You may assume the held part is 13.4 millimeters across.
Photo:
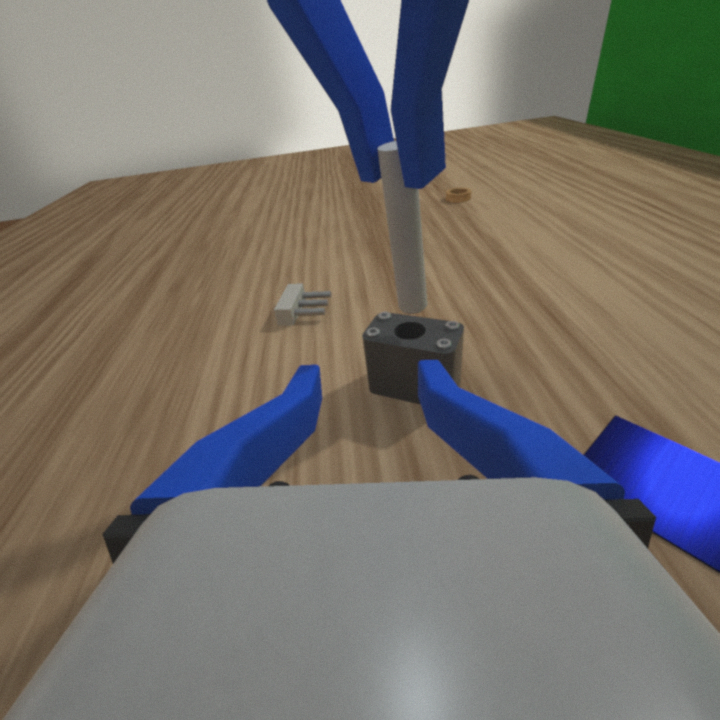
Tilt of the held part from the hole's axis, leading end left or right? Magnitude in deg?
Right, 4 degrees

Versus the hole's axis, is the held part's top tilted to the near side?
Yes

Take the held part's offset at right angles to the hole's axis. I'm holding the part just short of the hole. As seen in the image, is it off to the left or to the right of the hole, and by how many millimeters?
To the right, 2.0 mm

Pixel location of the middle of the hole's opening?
(409, 330)

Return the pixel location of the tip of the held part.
(413, 306)

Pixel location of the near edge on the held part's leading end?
(413, 313)

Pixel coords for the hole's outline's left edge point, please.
(393, 331)

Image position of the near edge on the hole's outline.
(410, 339)

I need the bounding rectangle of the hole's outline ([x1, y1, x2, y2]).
[393, 321, 425, 339]

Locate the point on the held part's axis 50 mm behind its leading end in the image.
(401, 197)

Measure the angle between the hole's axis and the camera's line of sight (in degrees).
56 degrees

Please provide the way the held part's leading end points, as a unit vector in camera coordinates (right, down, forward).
[0.17, 0.76, 0.63]

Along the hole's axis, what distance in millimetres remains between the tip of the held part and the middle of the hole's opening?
13.8 mm

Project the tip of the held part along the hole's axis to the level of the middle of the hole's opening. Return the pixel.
(413, 331)

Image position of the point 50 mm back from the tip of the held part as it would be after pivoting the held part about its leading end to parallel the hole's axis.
(409, 195)
